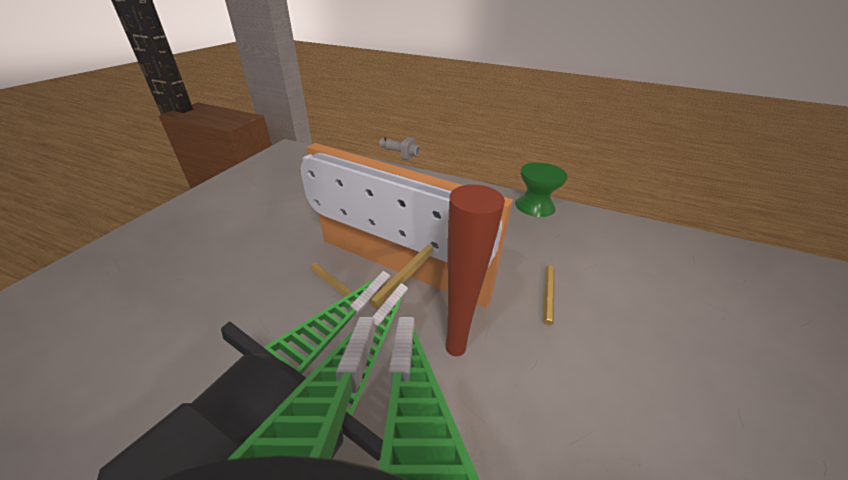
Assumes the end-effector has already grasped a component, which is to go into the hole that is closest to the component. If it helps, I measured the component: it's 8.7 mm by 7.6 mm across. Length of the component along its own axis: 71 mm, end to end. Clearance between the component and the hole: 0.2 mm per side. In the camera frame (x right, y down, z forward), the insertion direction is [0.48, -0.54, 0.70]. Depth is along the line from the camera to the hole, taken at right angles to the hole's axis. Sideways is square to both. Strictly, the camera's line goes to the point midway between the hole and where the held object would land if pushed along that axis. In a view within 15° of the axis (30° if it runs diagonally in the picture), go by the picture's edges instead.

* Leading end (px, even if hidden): (430, 248)
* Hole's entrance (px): (434, 245)
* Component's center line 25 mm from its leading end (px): (412, 266)
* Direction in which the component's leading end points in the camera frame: [0.53, -0.49, 0.69]
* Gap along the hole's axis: 7.2 mm
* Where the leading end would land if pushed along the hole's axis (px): (434, 243)
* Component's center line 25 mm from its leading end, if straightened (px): (414, 267)
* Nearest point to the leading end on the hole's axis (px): (430, 250)
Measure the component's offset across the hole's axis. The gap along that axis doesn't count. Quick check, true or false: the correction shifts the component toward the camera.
False
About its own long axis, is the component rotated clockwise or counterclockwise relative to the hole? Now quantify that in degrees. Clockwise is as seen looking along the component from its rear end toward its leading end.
Hard to tell from this view: somewhere between 11 degrees clockwise and 20 degrees counterclockwise. A closer look or another angle would help.
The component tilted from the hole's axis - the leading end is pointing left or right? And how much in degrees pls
4 degrees right
